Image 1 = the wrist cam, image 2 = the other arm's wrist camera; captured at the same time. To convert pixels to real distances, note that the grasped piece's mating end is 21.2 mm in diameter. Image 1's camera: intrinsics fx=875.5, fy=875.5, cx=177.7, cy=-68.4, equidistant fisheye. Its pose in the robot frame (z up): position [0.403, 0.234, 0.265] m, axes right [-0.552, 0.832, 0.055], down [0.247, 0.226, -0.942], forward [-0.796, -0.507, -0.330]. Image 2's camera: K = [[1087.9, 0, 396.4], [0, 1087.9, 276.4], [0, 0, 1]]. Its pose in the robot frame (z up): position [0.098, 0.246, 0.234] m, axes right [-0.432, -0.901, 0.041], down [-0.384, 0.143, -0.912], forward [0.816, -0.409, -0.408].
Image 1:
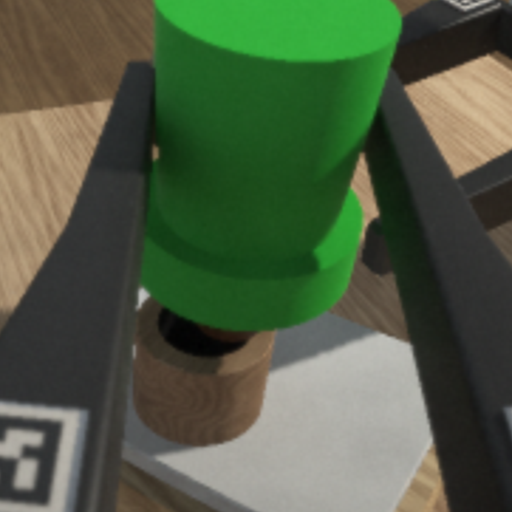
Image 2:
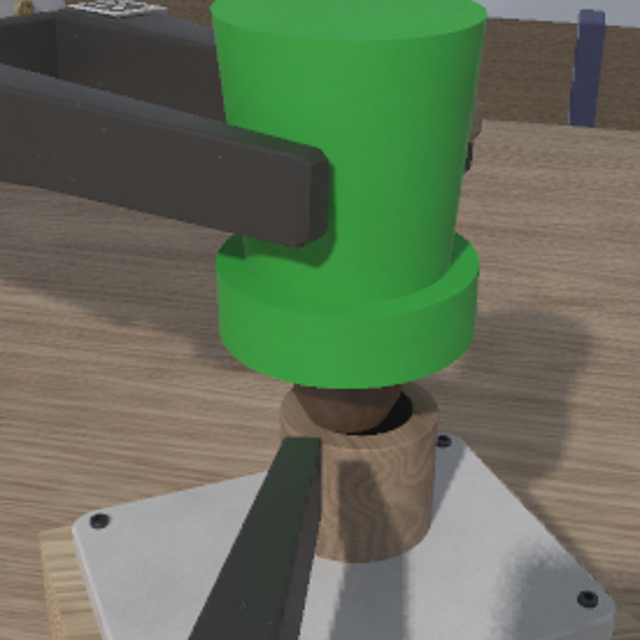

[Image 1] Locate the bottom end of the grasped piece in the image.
[229, 317]

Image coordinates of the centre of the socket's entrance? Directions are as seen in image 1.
[205, 323]

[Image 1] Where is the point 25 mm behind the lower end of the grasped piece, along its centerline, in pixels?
[243, 235]

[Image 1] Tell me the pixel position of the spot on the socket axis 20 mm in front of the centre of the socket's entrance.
[212, 259]

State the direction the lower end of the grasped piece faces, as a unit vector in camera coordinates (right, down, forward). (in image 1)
[-0.09, 0.94, 0.33]

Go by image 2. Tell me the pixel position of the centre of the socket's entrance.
[359, 406]

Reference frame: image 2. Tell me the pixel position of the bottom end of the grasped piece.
[347, 410]

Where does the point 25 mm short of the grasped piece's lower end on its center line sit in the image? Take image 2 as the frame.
[348, 298]

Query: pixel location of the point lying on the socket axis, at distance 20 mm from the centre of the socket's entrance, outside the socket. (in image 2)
[362, 319]

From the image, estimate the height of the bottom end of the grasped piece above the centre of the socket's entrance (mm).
2.0 mm

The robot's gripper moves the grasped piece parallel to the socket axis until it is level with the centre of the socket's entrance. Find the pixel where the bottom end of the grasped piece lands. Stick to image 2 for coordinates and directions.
[347, 418]

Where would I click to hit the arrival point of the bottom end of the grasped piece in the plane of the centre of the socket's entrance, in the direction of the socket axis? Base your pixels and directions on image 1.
[228, 323]

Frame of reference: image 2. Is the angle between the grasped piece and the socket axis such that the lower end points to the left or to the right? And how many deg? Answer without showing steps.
Right, 1°

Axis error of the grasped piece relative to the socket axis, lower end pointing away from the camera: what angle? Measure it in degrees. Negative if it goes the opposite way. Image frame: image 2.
2

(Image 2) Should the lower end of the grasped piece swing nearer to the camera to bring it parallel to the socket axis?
Yes

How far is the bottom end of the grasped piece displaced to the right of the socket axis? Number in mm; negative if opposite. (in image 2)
-2.5

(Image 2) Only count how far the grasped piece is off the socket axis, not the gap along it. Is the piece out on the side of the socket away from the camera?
No

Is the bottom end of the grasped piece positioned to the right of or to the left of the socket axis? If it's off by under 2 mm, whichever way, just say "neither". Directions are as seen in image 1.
Right

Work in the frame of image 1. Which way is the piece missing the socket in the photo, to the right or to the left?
It's missing it to the right.

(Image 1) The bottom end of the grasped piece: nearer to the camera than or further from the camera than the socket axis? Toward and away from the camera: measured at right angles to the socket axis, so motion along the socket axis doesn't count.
Further
